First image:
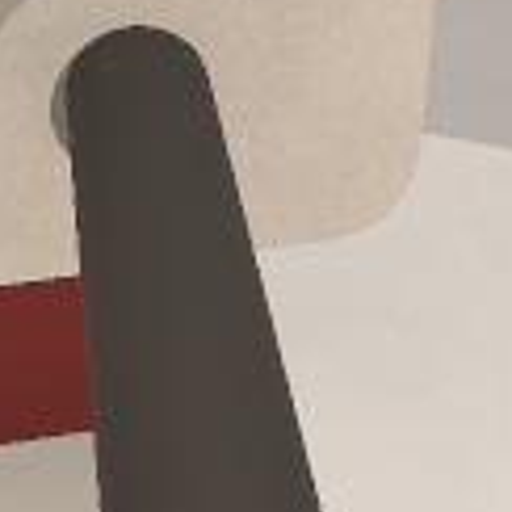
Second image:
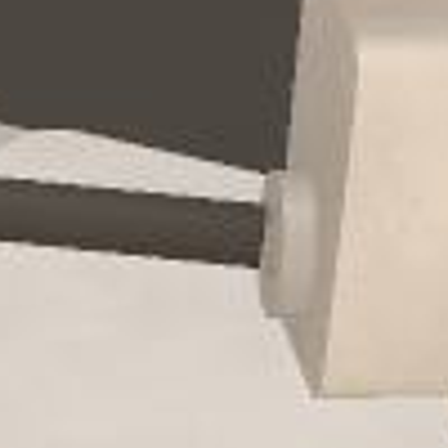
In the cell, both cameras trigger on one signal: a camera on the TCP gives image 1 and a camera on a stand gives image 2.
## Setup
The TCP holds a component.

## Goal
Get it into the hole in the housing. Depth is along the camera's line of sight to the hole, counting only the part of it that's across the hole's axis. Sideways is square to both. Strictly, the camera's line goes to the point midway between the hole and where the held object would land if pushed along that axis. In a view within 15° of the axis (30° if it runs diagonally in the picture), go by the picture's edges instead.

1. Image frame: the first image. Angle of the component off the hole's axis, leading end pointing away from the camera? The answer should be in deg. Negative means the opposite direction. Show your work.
Leading end at (137, 92)
30 mm back along its center line: (175, 314)
If it were straight, that would be at (294, 313)
The difference has a component of 57.1 px toward the camera
At about 12.97 px/mm, that's 57.1 / 12.97 = 4.4 mm
Its tail end leans asin(4.4 / 30) = 8° that way, so its leading end points away from the camera
Answer: 8
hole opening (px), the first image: (127, 101)
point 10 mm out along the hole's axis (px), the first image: (170, 163)
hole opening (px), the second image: (270, 244)
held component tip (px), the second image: (262, 236)
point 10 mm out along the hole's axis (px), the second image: (214, 244)
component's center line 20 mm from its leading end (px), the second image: (151, 224)
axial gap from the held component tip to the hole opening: 1.6 mm
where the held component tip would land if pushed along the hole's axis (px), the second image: (271, 236)
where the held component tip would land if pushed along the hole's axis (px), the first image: (131, 83)

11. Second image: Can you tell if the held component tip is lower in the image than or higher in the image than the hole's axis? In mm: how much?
1.3 mm higher

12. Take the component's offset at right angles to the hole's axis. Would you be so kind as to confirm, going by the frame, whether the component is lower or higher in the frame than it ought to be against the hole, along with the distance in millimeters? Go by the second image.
Higher, 1.3 mm
